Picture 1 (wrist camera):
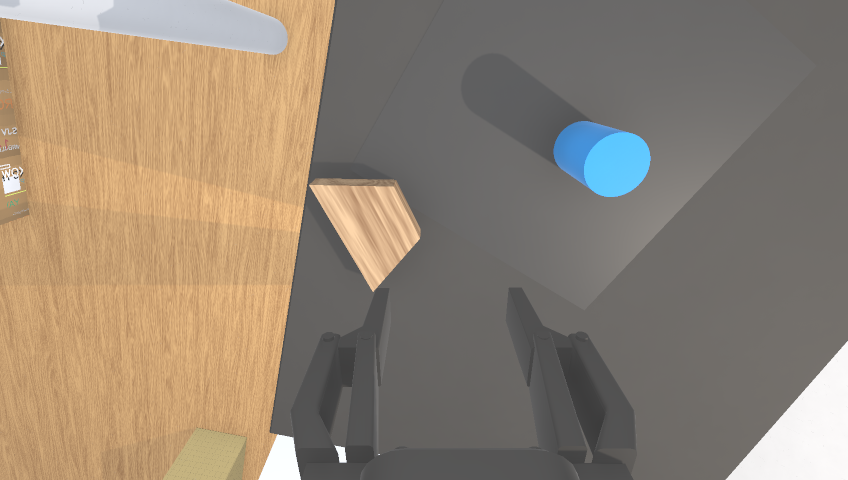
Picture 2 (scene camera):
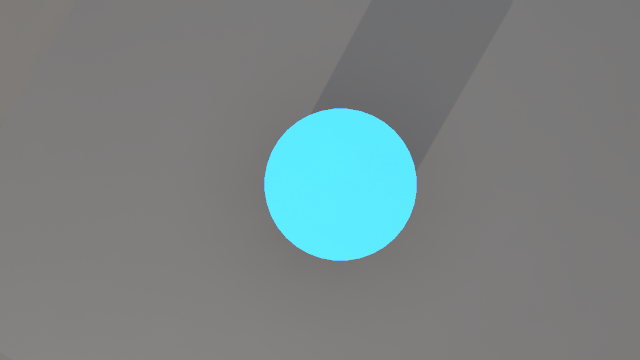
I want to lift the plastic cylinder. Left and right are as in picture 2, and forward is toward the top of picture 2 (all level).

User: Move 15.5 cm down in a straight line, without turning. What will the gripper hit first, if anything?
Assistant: The trapezoidal block
